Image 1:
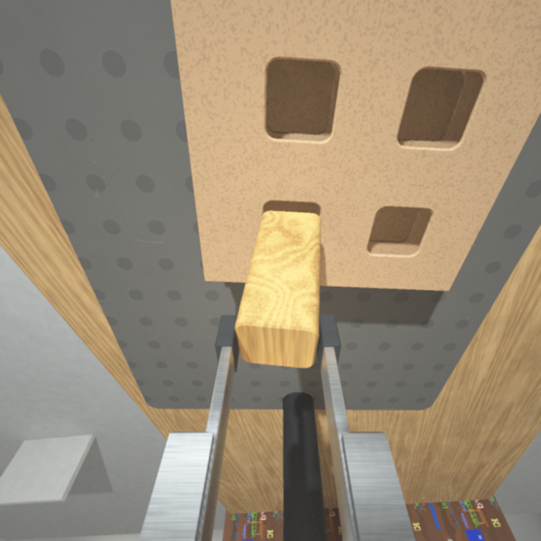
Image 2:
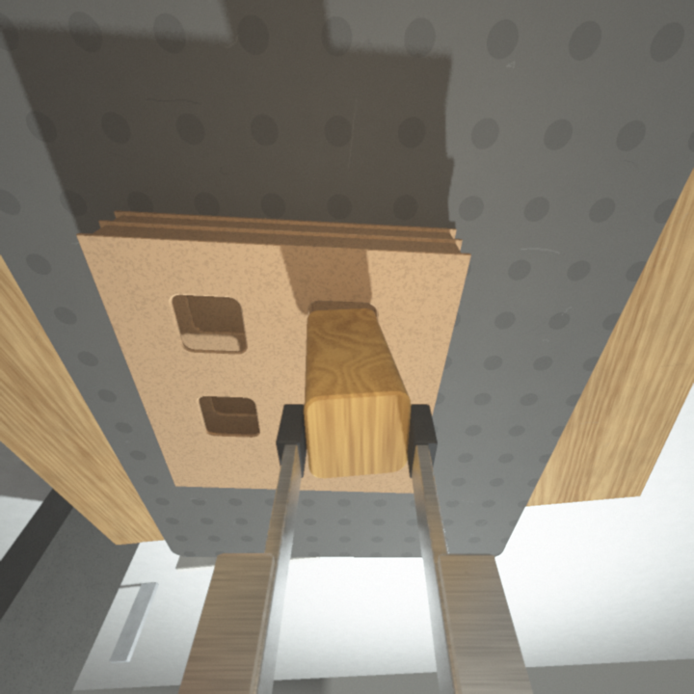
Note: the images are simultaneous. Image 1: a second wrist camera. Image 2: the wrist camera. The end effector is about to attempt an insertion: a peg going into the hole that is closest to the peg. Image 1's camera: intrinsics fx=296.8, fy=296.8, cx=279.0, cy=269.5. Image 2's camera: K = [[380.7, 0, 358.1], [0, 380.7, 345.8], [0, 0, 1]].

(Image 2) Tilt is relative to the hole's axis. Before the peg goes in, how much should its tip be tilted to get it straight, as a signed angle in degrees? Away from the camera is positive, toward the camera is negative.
-11°

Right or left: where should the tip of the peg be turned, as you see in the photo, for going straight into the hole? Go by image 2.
right

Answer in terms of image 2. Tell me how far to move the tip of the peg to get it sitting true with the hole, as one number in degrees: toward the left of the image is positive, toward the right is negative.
-5°

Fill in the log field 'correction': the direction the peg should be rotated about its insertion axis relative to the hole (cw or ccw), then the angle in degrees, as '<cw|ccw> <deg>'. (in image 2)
cw 3

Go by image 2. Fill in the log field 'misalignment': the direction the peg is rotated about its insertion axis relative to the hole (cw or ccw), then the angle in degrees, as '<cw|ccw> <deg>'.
ccw 3

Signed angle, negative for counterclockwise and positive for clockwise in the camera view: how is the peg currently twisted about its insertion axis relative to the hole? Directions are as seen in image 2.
-3°
